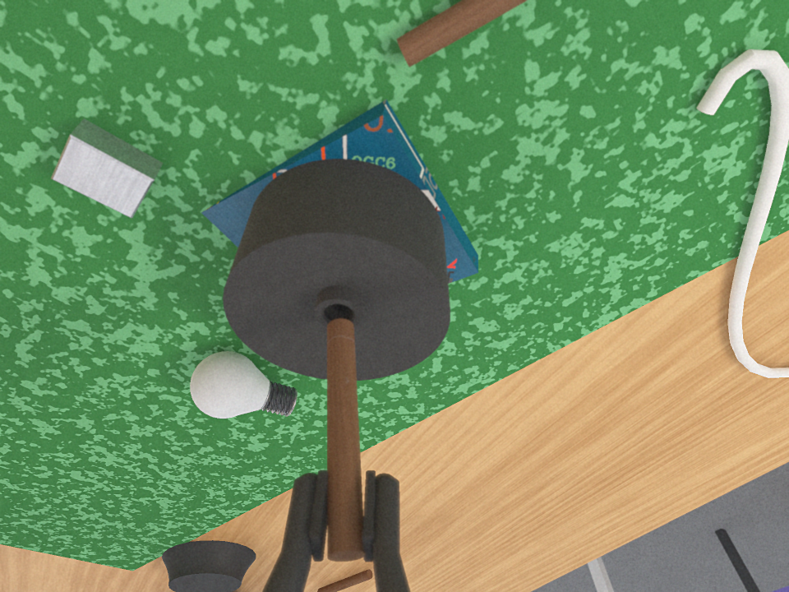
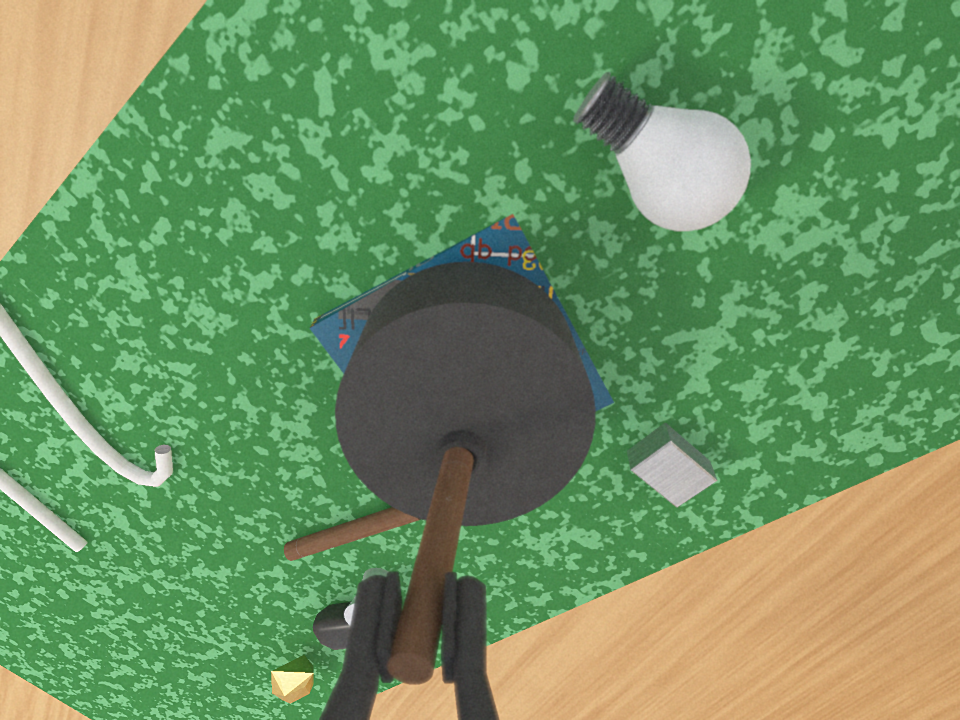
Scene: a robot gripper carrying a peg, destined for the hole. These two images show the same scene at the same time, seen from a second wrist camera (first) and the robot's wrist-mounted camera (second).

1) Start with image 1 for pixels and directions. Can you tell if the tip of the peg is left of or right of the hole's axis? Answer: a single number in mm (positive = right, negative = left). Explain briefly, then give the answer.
Leading end at [340, 327], hole at [338, 315]
Gap along the axis ≈ 2.4 mm
Pushed straight in, it lands at [341, 321]
Its miss has a component of 3.5 px right
Scale that way ≈ 3.36 px/mm
Offset = 3.5 / 3.36 = 1.0 mm
Final answer: 1.0
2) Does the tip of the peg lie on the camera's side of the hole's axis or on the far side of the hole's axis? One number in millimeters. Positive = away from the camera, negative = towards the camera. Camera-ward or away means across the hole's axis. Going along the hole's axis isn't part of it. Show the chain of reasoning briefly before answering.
Image 1: leading end at [340, 327], hole at [338, 315]
Image 2: leading end at [458, 459], hole at [460, 463]
Let g be the gap along the axis, d the offset away from image 1's camera, and s the offset to the right in image 1
s ≈ 1.0 mm
In image 1 it looks 3.6 mm out along the axis: 0.77 g + 0.64 d = 3.6
In image 2 it looks -0.8 mm out along the axis: 0.58 g - 0.81 d - 0.1 s = -0.8
Solving: g = 2.5 mm, d = 2.6 mm
Final answer: 2.6
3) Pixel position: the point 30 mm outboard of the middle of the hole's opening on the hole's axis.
[327, 404]
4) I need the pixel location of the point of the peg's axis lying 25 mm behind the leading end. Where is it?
[342, 401]
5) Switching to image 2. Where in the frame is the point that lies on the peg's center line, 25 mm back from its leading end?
[443, 522]
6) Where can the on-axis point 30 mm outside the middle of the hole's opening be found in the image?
[458, 541]
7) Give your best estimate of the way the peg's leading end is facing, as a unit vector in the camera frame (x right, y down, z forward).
[0.10, -0.42, 0.90]
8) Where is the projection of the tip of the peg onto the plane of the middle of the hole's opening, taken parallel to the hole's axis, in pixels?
[458, 454]
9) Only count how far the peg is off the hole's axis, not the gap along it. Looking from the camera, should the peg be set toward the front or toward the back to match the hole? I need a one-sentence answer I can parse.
It should be set toward the back.
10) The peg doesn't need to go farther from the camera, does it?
Yes, it does.
